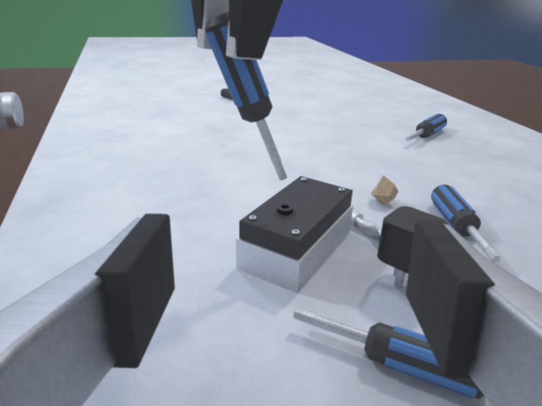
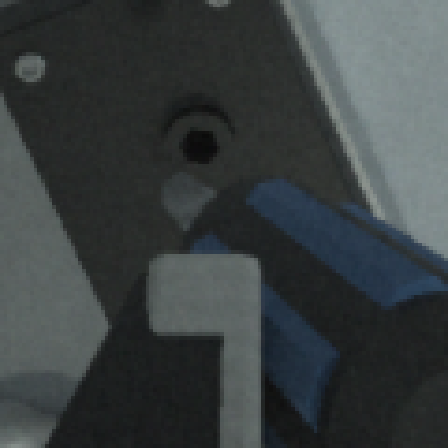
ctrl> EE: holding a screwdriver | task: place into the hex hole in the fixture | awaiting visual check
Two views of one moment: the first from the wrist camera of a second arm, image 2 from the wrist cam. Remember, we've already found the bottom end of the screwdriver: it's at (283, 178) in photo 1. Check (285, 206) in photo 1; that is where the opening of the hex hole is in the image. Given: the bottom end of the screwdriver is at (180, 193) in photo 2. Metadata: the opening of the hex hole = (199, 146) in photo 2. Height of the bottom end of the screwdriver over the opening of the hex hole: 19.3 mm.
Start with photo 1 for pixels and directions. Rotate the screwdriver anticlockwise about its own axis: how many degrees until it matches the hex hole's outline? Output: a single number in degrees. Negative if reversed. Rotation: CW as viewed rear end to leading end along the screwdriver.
23
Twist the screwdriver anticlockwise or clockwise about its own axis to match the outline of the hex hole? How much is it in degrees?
anticlockwise, 23 degrees
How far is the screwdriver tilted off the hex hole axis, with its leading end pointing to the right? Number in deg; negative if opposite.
23
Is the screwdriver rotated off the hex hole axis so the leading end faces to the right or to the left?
right
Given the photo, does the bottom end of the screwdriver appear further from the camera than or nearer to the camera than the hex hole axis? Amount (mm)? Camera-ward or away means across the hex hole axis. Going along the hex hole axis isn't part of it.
nearer, 3.4 mm
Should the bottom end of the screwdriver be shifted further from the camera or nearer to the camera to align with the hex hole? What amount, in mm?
further, 3.4 mm
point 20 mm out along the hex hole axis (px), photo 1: (286, 174)
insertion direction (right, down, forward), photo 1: [-0.04, 0.88, 0.47]
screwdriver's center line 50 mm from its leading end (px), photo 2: (300, 302)
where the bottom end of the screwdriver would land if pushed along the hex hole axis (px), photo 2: (188, 121)
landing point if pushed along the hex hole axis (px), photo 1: (281, 209)
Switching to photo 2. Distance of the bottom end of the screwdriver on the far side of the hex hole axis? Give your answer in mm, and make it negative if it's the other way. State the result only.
-3.4
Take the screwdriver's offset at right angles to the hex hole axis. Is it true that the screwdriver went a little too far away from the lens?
No
